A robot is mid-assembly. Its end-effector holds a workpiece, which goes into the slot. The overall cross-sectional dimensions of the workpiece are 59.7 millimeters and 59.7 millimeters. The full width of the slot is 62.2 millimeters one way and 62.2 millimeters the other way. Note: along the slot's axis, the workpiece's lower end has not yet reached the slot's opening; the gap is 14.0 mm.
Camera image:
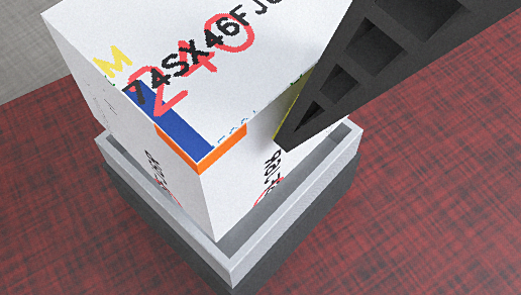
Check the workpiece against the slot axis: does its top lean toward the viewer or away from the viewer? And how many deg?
0°

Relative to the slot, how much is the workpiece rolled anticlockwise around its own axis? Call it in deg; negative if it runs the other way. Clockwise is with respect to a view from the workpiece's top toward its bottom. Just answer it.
-2

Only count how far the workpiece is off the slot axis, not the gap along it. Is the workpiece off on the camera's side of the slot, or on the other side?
the camera's side

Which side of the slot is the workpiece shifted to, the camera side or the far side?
The camera side, 1.0 mm.

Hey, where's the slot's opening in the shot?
(229, 134)

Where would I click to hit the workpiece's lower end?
(222, 116)

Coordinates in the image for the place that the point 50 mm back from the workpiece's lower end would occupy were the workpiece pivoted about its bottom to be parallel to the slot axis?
(208, 15)

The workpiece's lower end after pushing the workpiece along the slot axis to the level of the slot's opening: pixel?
(224, 137)
